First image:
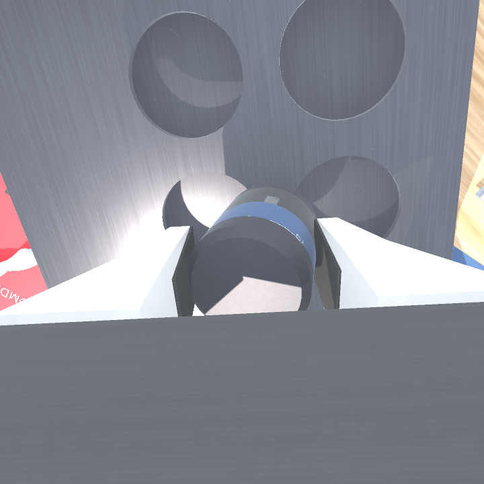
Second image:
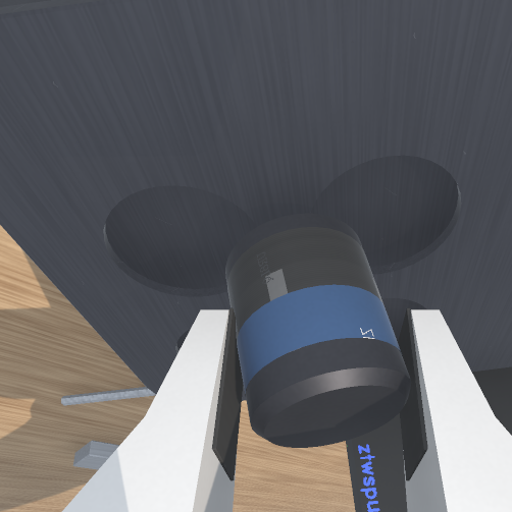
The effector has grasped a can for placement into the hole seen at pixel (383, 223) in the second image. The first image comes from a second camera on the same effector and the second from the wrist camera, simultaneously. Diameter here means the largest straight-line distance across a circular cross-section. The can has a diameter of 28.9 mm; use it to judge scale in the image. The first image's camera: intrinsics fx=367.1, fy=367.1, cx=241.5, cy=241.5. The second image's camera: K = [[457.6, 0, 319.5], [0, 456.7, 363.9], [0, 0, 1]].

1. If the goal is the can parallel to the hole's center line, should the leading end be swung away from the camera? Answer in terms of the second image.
yes
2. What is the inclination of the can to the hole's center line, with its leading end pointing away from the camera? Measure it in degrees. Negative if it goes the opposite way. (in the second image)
-2
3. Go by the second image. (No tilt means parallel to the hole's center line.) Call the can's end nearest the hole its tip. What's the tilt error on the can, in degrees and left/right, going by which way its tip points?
7° left
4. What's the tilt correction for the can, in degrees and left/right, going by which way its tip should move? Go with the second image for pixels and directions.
7° right
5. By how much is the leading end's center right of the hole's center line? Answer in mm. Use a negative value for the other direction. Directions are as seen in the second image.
-20.5
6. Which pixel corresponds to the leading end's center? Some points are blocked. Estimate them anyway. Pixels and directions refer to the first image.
[271, 228]
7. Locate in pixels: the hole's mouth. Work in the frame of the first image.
[210, 221]
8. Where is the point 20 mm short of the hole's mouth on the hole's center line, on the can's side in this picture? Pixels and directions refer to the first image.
[197, 246]
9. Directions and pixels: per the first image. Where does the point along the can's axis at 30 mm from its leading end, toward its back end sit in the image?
[251, 274]
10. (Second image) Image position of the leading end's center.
[293, 260]
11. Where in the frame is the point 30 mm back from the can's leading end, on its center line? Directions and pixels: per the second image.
[326, 384]
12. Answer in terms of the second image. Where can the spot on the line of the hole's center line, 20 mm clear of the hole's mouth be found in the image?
[401, 294]
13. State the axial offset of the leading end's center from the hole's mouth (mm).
8.3 mm
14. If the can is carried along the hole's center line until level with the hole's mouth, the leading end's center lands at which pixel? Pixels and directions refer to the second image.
[290, 232]
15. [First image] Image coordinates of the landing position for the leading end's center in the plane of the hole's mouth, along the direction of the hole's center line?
[272, 218]
